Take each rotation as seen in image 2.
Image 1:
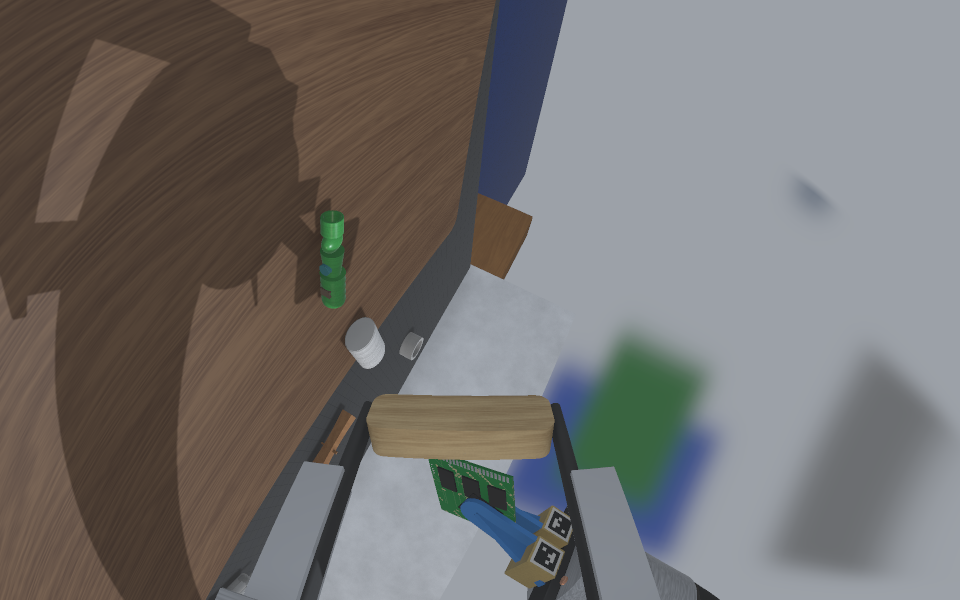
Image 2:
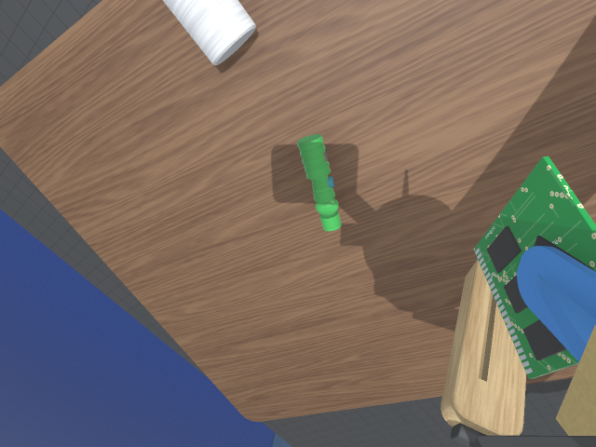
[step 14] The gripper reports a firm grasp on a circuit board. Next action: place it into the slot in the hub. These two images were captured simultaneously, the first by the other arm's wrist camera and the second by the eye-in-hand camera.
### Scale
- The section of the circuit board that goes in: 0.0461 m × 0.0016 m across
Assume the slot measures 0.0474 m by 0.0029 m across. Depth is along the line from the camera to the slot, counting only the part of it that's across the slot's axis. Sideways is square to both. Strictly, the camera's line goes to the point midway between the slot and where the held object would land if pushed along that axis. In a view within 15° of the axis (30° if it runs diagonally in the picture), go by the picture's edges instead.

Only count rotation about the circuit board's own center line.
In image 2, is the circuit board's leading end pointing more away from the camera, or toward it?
away

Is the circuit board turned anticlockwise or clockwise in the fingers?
anticlockwise
